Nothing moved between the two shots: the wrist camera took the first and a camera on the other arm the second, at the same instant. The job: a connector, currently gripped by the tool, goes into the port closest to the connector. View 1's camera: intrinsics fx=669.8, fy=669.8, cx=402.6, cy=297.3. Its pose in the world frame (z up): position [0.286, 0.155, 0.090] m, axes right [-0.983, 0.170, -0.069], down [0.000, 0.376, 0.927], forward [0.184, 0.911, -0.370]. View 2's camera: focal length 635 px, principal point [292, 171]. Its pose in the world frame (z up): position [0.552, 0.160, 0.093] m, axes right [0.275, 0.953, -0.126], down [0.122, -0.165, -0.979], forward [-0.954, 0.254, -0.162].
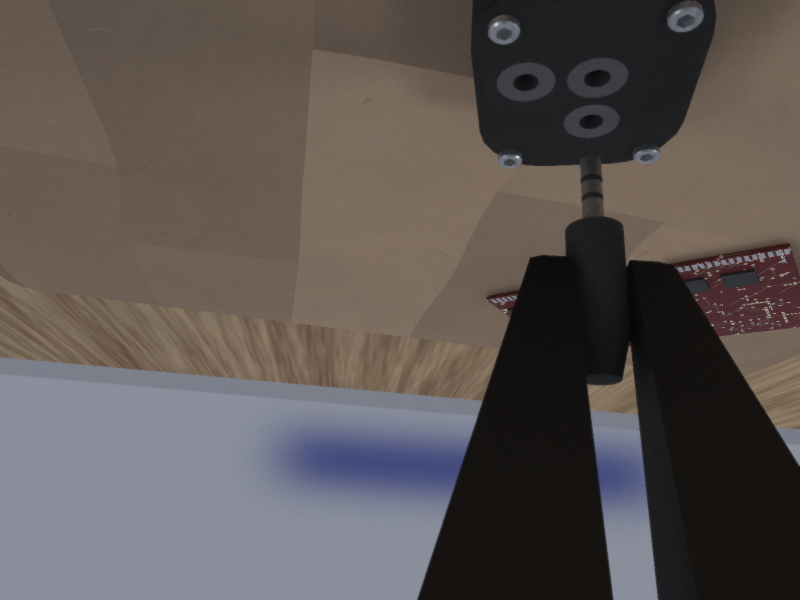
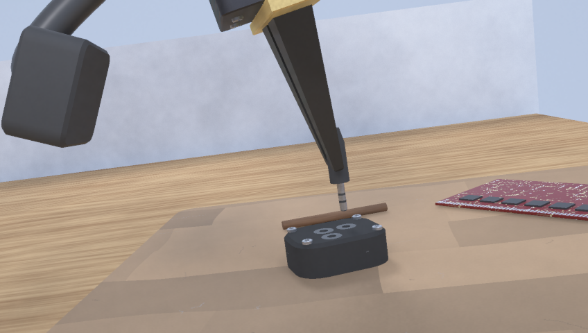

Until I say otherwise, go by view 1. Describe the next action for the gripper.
It's lined up and straight, so push it straight in.
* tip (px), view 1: [590, 158]
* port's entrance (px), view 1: [591, 121]
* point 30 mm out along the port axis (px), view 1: [597, 277]
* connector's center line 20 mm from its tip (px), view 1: [595, 263]
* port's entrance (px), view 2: [346, 226]
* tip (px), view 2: [344, 210]
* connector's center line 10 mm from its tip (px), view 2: [341, 190]
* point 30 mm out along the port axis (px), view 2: [338, 164]
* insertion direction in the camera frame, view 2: [0.13, 0.98, 0.16]
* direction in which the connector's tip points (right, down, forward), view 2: [0.15, 0.98, 0.16]
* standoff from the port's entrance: 7.9 mm
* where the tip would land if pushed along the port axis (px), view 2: [345, 226]
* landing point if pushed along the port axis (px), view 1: [588, 120]
